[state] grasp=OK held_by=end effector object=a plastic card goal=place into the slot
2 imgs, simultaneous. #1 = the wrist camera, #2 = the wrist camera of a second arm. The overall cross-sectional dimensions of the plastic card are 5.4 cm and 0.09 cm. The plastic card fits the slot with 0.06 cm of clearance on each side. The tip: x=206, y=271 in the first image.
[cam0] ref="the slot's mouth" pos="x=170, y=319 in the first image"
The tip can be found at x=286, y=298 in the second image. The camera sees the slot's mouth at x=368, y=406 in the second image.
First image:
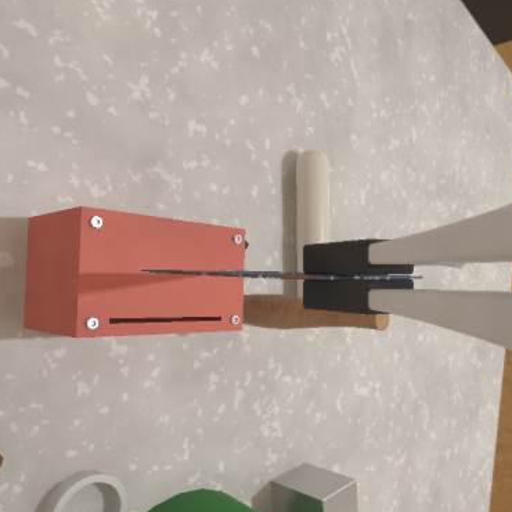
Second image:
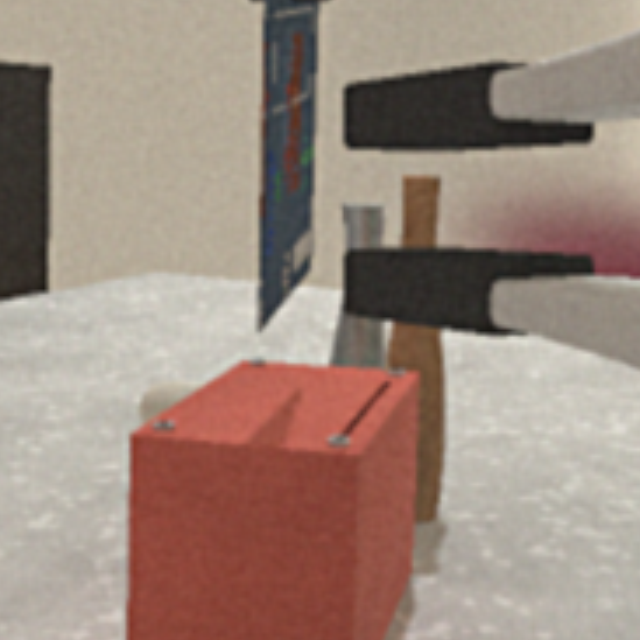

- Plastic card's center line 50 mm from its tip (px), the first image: x=281, y=274
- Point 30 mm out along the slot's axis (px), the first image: x=212, y=324
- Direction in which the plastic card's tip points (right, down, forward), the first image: [-0.64, -0.03, 0.77]
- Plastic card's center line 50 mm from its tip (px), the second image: x=291, y=90
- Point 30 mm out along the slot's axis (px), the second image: x=371, y=280
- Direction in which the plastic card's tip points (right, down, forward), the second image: [-0.03, 0.98, 0.20]
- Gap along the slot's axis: 24.6 mm
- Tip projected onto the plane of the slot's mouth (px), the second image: x=284, y=399
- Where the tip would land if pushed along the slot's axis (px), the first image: x=172, y=272
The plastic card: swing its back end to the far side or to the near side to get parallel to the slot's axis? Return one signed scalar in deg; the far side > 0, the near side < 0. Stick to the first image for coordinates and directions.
7.4
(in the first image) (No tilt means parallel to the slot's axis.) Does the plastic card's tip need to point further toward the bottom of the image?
Yes
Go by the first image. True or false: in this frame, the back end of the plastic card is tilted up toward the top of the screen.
False
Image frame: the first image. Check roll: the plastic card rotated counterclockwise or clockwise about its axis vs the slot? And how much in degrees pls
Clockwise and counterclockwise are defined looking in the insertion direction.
Counterclockwise, 2.4°
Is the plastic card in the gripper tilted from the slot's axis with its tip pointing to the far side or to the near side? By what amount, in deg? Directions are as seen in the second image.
Far side, 7.7°
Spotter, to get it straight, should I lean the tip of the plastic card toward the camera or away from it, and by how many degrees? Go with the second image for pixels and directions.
Toward the camera, 7.7°
